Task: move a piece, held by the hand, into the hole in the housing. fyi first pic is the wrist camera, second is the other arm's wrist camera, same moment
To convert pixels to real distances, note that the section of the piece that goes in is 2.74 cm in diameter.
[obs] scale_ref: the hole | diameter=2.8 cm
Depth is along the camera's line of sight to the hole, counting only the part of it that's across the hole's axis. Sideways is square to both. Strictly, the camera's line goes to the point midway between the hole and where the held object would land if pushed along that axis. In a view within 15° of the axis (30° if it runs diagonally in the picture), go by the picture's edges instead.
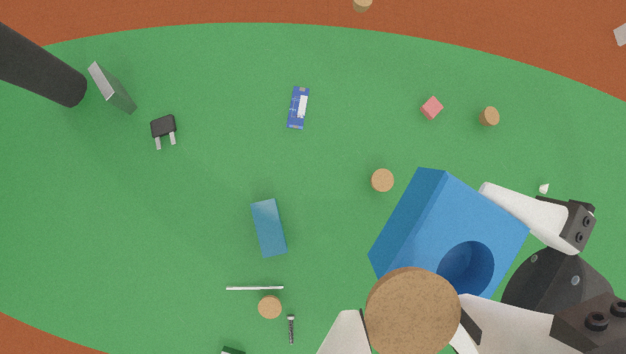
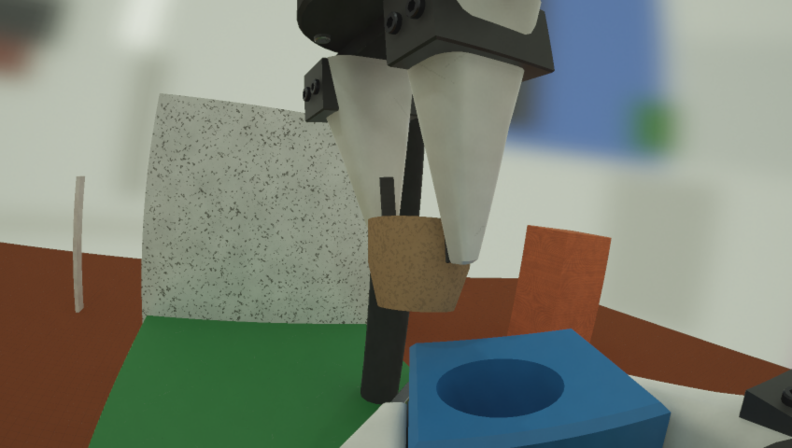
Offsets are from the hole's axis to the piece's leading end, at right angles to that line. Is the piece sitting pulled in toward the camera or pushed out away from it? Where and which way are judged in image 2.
Pushed out away from the camera, 23.6 mm.
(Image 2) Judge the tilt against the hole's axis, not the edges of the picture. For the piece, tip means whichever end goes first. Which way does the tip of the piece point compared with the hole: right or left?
Left
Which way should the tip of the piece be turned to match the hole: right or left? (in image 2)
Right
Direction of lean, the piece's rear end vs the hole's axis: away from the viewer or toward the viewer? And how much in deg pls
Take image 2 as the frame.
11° away
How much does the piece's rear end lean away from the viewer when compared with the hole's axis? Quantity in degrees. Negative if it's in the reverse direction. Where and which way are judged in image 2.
11
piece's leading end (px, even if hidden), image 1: (401, 298)
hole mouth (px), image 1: (466, 273)
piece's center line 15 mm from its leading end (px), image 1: (409, 310)
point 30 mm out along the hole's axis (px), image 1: (502, 304)
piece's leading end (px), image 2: (415, 307)
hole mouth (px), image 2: (500, 384)
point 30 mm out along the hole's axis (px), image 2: (500, 247)
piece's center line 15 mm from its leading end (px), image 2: (419, 252)
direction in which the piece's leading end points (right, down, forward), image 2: [-0.07, 0.99, -0.12]
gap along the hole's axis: 0.0117 m
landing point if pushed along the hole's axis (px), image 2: (418, 348)
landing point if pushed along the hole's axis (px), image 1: (395, 285)
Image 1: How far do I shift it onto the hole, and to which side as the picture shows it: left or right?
24.8 mm to the right
